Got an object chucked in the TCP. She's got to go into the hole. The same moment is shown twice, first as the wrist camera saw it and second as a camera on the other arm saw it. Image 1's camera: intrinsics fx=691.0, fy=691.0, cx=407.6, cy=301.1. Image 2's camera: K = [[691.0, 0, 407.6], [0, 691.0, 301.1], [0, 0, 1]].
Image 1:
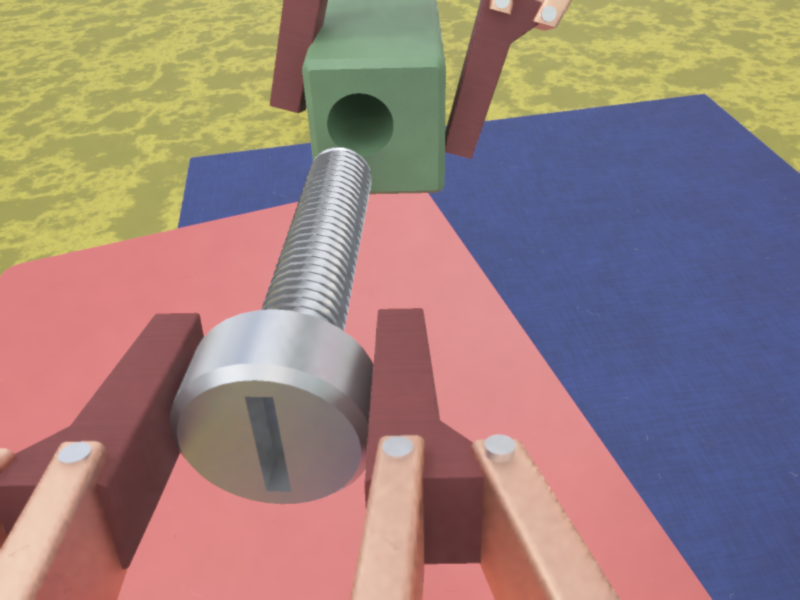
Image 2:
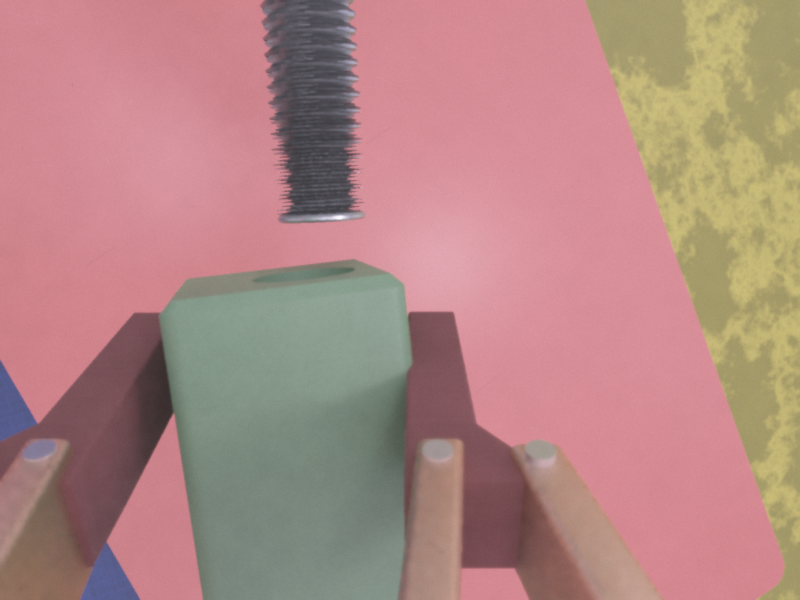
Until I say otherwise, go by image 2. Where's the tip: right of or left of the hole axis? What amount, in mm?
5.1 mm right
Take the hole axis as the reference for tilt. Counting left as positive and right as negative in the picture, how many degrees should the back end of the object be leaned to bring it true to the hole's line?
2.8°
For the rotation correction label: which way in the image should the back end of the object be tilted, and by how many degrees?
Left, 2.8°
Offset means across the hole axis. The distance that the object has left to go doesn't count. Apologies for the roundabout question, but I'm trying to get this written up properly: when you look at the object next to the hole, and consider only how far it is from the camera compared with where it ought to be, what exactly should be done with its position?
Move it closer to the camera
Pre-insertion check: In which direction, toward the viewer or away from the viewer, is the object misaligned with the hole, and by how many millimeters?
Away from the viewer, 12.3 mm
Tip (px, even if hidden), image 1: [341, 175]
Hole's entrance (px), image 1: [360, 125]
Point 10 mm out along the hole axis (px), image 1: [358, 139]
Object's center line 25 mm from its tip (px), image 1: [330, 215]
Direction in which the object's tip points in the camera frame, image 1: [0.04, -0.60, 0.80]
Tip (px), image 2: [322, 220]
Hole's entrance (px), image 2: [304, 274]
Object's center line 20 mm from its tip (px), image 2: [316, 126]
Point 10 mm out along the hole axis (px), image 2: [298, 224]
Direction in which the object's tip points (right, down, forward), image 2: [0.05, 0.99, 0.17]
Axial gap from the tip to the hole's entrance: 10.1 mm
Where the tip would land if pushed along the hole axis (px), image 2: [327, 266]
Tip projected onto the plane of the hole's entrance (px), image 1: [343, 160]
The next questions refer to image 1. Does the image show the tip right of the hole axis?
No
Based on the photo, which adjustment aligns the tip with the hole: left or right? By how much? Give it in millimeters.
3.9 mm right
